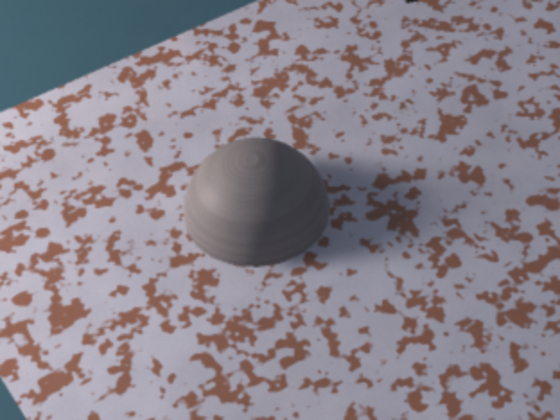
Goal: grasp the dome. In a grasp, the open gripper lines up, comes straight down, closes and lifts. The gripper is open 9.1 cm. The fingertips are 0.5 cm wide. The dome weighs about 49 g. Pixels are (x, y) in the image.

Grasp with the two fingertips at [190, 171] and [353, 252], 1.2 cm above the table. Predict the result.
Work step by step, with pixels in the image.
Way in: clear.
The fingers overlap it by 2.2 cm from their tips.
Width at the pads: 6.1 cm
Once gripped, the pads press on it about 25° from head-on.
Weight: about 49 g
Center of mass: [255, 191], 0.5 cm horizontally from the middle of where it's gripped
The pads can hold that.
Answer: It's held firmly, and lifts cleanly.
